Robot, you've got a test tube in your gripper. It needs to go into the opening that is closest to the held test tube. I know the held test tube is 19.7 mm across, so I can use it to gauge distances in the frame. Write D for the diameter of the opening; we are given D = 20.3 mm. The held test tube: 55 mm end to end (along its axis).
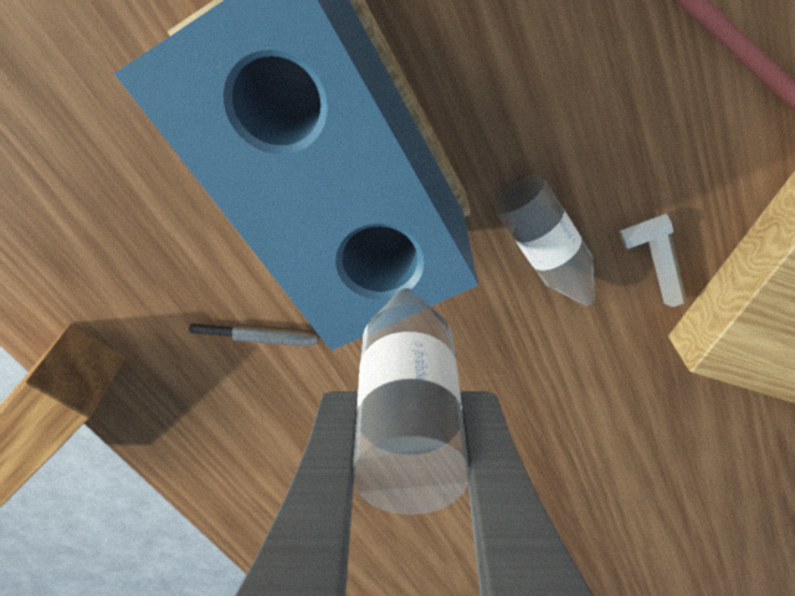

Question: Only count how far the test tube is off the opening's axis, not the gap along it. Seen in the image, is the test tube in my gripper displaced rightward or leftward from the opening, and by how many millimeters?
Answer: Rightward, 7 mm
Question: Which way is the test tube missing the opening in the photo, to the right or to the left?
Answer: It's missing it to the right.
